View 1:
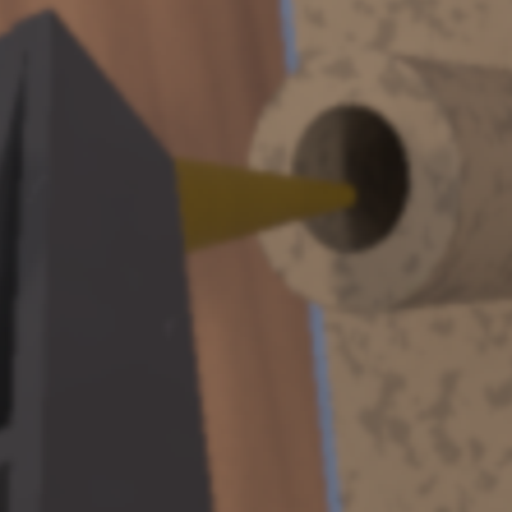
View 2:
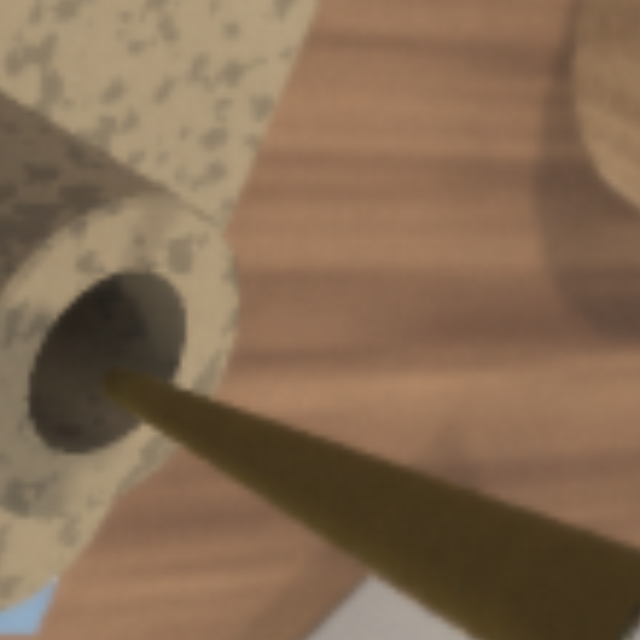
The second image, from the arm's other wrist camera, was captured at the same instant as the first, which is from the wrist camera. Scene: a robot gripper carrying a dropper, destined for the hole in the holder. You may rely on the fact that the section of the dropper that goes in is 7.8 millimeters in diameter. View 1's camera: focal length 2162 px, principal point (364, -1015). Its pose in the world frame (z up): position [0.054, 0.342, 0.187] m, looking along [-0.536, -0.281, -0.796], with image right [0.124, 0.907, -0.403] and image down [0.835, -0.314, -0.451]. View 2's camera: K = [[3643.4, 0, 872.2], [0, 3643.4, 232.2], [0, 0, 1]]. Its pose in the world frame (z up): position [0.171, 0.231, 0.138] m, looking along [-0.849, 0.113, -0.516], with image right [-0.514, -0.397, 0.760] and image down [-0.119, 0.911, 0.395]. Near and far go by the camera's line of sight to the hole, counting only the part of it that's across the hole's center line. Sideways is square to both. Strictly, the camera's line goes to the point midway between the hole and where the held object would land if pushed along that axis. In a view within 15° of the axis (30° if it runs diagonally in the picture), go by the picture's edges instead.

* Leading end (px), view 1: (344, 195)
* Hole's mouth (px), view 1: (349, 177)
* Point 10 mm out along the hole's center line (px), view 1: (290, 175)
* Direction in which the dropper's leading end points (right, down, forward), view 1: [0.48, 0.41, 0.78]
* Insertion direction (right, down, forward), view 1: [0.40, 0.45, 0.80]
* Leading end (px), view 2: (113, 381)
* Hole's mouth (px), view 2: (108, 362)
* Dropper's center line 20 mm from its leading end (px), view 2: (418, 532)
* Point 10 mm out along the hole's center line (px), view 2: (250, 451)
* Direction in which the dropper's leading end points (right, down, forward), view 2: [-0.78, -0.31, 0.54]
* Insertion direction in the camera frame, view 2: [-0.76, -0.39, 0.52]
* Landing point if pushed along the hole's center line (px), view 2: (88, 365)
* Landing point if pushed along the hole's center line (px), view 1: (355, 195)

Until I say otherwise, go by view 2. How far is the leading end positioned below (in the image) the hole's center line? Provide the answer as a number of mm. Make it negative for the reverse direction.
+1

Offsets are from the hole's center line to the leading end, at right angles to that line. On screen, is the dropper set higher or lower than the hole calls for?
lower

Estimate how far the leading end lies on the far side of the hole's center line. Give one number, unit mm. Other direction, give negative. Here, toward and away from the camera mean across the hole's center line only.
-1

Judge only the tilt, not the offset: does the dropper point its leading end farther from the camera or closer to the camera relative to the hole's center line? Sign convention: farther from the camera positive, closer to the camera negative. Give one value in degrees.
+3

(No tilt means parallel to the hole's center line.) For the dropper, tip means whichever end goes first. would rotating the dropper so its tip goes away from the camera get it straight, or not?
no

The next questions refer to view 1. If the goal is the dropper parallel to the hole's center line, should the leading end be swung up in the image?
No

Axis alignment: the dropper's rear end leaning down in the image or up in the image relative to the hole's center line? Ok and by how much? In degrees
2° down

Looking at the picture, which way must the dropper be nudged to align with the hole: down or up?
Up
